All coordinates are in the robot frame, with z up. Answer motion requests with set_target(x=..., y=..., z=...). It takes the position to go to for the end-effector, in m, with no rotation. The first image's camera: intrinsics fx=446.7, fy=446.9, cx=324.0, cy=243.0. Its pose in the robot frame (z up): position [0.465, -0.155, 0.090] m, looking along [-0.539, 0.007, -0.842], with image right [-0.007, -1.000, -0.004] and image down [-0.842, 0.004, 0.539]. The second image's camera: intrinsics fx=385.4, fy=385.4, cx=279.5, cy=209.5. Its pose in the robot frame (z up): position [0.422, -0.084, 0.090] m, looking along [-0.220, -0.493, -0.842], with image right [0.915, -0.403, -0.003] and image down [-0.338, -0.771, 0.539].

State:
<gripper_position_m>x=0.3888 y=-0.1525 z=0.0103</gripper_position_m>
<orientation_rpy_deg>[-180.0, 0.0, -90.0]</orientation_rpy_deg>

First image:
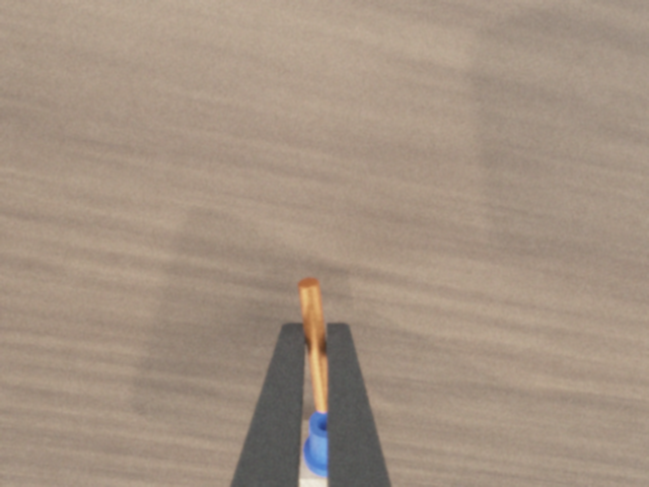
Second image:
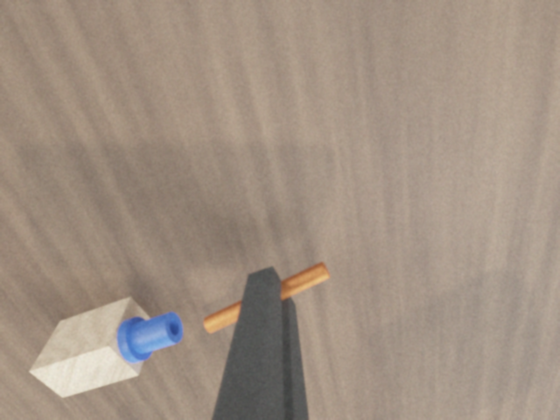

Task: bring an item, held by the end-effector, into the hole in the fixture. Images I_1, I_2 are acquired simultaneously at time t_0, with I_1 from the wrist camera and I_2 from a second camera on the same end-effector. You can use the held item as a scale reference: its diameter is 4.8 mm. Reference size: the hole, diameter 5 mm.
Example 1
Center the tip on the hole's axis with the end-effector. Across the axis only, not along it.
set_target(x=0.3888, y=-0.1527, z=0.0068)

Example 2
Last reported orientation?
[-180.0, 0.0, -90.0]
